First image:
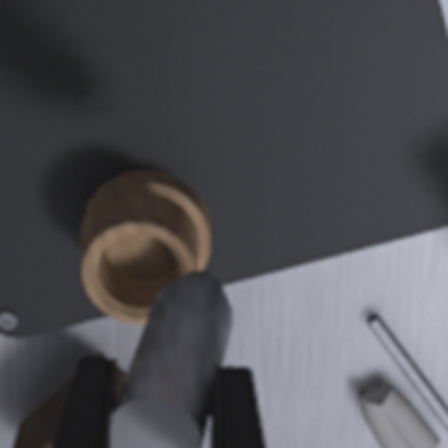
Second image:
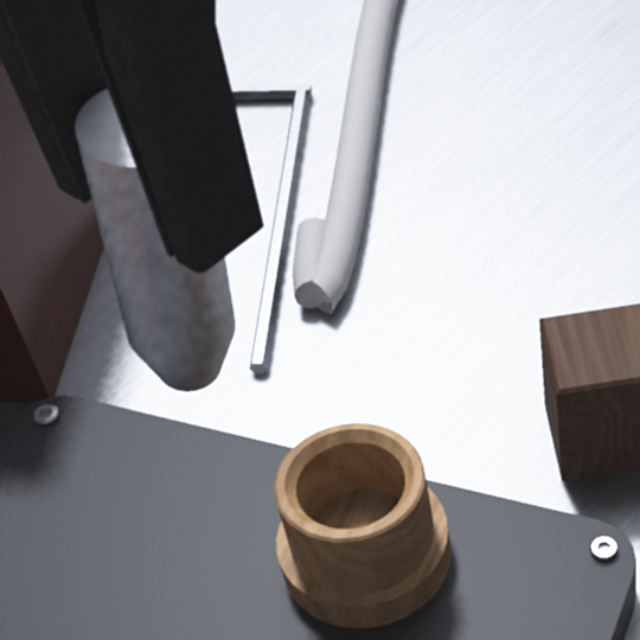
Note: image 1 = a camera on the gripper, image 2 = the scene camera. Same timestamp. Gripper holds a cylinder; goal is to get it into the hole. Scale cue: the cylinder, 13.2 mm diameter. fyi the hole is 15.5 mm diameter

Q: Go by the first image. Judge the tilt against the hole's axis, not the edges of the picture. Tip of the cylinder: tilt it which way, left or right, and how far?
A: 6° to the left

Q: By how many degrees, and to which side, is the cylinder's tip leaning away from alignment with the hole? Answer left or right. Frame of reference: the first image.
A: 6 degrees, right

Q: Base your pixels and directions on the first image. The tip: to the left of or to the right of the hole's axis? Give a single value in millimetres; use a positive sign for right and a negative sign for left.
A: 11

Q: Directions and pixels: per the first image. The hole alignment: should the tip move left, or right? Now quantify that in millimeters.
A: left, 11 mm

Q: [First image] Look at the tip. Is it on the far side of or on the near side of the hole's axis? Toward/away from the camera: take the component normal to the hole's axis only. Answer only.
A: near side

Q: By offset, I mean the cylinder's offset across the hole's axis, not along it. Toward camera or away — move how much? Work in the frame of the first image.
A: 13 mm away from the camera.

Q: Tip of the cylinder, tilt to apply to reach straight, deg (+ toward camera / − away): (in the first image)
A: -2°

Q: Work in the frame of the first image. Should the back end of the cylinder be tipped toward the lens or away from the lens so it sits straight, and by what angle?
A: Toward the lens, 2°
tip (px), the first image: (200, 291)
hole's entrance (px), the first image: (138, 275)
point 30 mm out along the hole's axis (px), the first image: (121, 360)
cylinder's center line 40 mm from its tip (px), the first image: (155, 433)
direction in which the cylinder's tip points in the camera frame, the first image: [0.18, -0.44, 0.88]
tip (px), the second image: (190, 367)
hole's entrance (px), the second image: (349, 478)
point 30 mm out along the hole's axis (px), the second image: (316, 334)
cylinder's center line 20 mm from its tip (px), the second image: (167, 260)
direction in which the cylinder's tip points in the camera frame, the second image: [-0.09, 0.58, 0.81]
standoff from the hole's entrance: 26 mm
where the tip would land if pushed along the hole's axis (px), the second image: (230, 489)
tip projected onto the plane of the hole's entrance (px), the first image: (207, 223)
